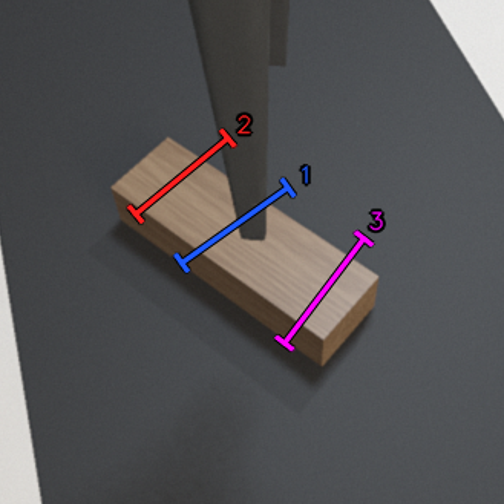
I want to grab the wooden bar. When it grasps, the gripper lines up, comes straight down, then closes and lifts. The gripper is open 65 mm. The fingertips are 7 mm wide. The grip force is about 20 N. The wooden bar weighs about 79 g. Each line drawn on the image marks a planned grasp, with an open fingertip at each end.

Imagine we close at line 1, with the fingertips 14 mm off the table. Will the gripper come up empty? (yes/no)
no
